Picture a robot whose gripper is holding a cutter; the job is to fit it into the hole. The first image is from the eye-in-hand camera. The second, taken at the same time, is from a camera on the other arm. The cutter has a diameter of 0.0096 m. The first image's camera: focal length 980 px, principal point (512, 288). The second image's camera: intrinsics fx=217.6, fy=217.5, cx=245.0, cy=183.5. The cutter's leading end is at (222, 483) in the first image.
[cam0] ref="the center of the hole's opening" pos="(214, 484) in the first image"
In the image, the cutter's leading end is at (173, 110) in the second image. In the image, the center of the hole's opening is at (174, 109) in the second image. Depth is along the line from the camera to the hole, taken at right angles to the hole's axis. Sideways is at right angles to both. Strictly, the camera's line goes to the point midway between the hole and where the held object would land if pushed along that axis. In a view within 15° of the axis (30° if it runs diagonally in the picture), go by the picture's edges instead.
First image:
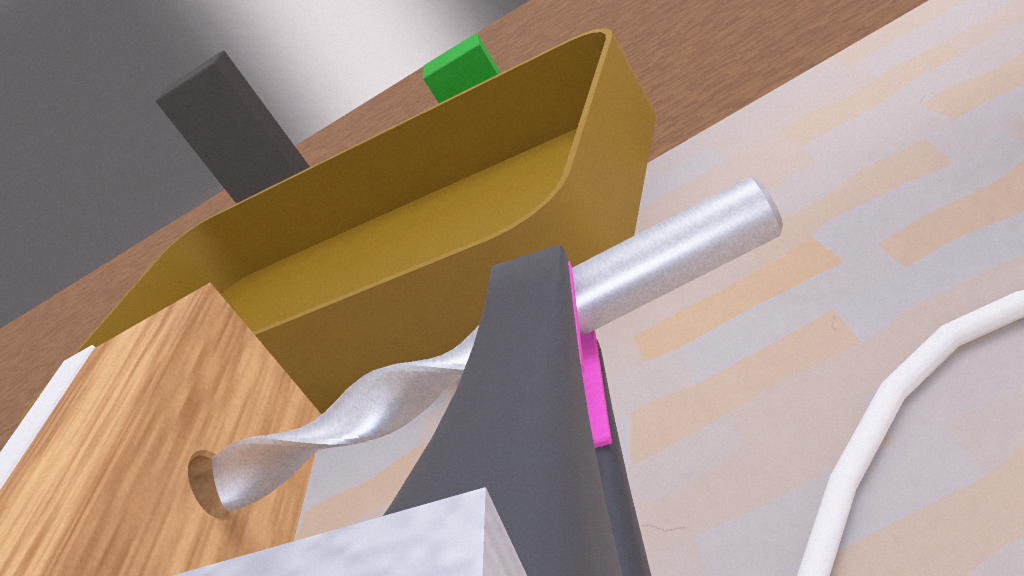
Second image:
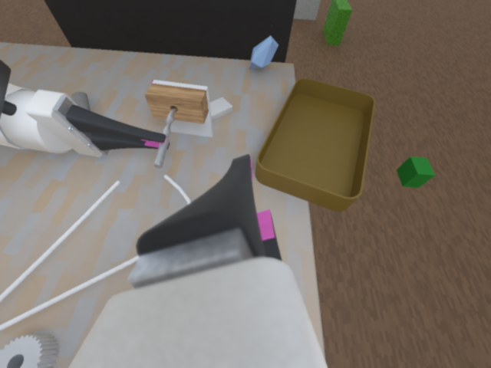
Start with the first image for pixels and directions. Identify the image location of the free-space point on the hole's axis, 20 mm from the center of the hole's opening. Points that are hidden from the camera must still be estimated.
(320, 430)

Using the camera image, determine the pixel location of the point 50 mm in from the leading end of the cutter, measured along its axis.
(512, 334)

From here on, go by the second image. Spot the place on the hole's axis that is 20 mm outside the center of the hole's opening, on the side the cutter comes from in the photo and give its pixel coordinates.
(169, 119)

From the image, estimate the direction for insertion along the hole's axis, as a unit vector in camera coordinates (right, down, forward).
[0.15, -0.82, 0.55]

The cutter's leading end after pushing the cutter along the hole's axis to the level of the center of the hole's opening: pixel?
(173, 109)

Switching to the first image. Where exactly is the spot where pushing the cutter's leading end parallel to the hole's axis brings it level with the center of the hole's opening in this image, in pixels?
(213, 488)

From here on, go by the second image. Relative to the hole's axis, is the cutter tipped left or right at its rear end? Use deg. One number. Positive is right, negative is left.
8

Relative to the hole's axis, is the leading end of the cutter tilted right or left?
left

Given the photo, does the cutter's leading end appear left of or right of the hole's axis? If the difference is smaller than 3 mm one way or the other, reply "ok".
ok

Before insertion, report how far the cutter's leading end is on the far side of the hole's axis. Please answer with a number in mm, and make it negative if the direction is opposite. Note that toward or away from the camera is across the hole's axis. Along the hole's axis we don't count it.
0.4

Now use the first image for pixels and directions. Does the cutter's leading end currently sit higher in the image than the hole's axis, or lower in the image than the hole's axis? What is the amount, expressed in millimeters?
lower, 0.4 mm
